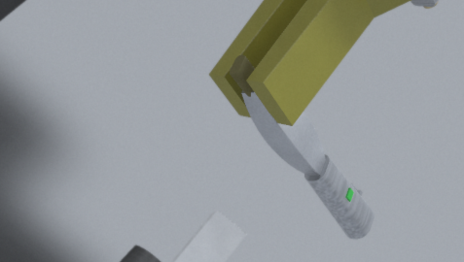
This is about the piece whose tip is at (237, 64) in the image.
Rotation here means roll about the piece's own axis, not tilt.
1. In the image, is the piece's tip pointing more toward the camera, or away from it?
toward
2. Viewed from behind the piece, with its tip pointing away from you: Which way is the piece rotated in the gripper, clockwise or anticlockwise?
clockwise
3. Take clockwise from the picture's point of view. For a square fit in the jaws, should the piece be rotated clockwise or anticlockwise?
clockwise
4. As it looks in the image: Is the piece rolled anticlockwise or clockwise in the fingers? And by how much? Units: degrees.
anticlockwise, 13°
